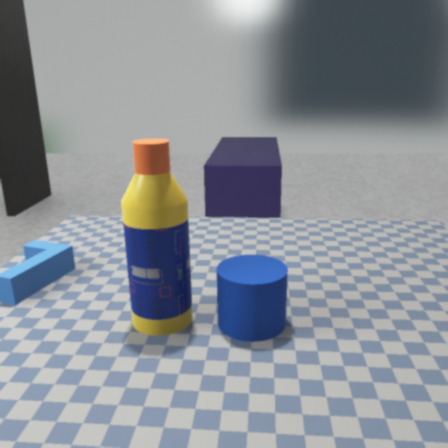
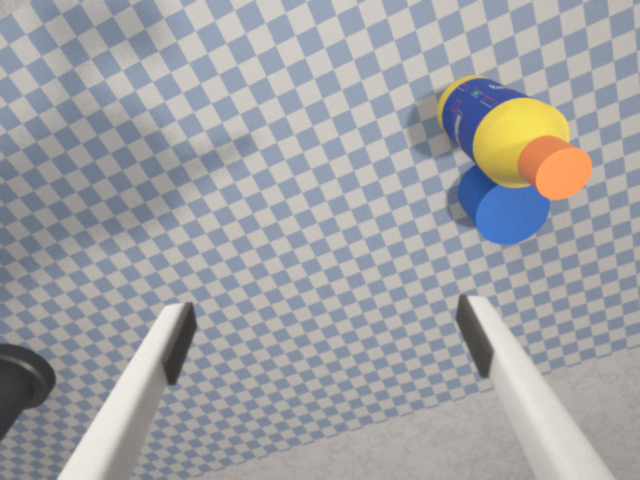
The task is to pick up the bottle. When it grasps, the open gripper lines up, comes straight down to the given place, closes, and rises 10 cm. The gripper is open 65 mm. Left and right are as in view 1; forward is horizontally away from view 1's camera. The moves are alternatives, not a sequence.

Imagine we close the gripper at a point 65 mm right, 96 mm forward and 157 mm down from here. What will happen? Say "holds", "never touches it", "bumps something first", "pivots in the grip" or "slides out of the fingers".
holds

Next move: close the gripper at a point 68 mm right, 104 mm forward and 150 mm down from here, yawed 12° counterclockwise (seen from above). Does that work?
Yes

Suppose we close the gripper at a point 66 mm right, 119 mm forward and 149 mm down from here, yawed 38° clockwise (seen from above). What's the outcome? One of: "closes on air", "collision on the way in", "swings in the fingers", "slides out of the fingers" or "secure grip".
slides out of the fingers

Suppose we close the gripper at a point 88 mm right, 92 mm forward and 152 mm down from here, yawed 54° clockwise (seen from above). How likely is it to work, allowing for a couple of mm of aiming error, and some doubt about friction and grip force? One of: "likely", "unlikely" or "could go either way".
unlikely

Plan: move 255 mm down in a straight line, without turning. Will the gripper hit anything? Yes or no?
No

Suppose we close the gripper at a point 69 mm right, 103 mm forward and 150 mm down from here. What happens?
It's held firmly, and lifts cleanly.

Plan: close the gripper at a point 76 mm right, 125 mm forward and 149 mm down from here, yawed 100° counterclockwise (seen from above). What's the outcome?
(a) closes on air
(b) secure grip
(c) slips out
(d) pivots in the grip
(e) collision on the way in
a

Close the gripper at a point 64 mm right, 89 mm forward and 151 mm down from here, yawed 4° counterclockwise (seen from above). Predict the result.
It's held firmly, and lifts cleanly.

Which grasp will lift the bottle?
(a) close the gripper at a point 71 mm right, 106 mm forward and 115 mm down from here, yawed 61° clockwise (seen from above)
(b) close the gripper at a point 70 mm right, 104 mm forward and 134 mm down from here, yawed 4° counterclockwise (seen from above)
(b)

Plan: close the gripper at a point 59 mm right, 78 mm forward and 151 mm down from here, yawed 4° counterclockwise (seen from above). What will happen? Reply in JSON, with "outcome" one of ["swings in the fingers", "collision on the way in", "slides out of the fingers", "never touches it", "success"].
{"outcome": "collision on the way in"}

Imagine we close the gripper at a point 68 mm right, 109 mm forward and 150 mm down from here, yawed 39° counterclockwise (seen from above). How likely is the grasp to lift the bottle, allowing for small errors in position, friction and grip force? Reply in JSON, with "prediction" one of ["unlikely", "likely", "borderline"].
{"prediction": "likely"}
